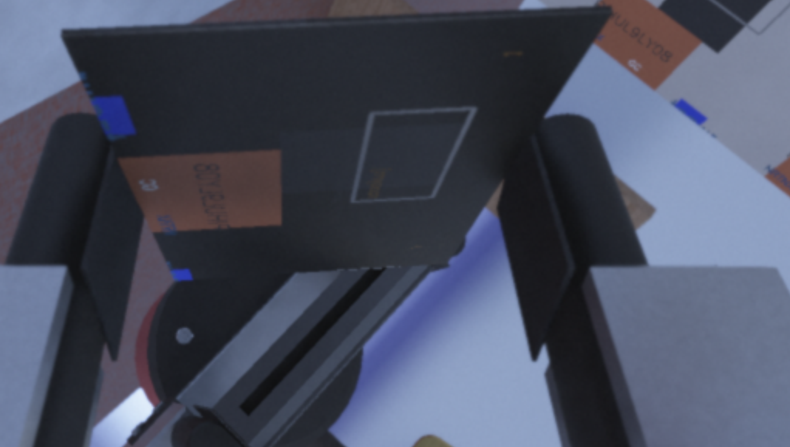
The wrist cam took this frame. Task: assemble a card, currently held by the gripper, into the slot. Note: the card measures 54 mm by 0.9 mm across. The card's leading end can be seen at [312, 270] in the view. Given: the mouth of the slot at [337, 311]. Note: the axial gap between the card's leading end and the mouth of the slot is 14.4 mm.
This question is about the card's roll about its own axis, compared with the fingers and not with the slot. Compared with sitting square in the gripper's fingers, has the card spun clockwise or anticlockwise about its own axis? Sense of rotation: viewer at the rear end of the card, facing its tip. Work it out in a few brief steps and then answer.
Across its tip, its midline runs from [181, 278] to [440, 262]
Square in the fingers, that would run from [182, 269] to [441, 271]
So it's rolled about 4° anticlockwise
Answer: Anticlockwise
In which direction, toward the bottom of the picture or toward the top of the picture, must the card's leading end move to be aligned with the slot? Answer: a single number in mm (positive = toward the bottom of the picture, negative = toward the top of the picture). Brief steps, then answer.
Tip at [312, 270], slot at [337, 311]
Gap along the axis ≈ 14.4 mm
Pushed straight in, it lands at [311, 287]
Its miss has a component of 23.9 px toward the top of the picture
Scale that way ≈ 4.64 px/mm
Offset = 23.9 / 4.64 = 5.2 mm
Answer: +5.2
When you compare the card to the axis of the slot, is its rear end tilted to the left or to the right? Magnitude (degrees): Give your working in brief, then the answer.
Tip at [312, 270]
50 mm back along its center line: [324, 168]
If it were straight, that would be at [317, 175]
The difference has a component of 7.2 px to the right
At about 7.2 px/mm, that's 7.2 / 7.2 = 1.0 mm
Its rear end leans asin(1.0 / 50) = 1° that way, so its tip points to the left
Answer: 1° right
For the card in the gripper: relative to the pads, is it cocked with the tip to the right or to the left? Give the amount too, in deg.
1° left
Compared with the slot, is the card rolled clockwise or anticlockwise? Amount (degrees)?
42° clockwise
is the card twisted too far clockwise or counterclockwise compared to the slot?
clockwise
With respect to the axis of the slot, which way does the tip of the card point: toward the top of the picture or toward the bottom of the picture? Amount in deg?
1° down
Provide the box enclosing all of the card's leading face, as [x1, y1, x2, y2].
[181, 260, 440, 280]
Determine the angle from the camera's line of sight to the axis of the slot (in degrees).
12
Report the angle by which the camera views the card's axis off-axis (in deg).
16
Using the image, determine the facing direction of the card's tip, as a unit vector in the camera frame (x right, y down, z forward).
[-0.03, 0.41, 0.91]
